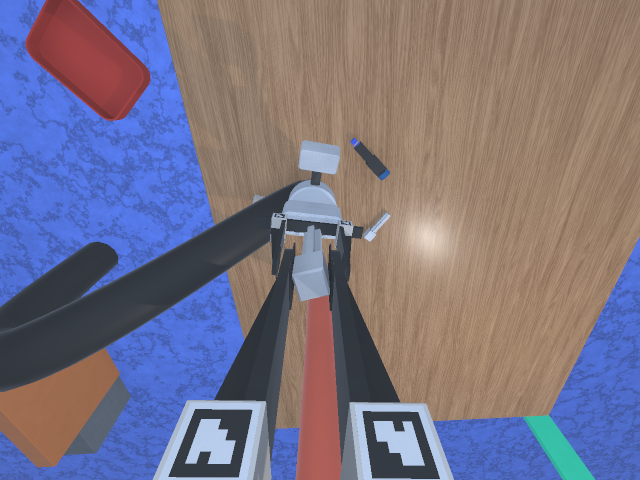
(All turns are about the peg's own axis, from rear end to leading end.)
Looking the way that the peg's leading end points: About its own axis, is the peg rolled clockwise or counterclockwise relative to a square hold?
counterclockwise
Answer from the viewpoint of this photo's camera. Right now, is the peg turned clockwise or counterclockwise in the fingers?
counterclockwise
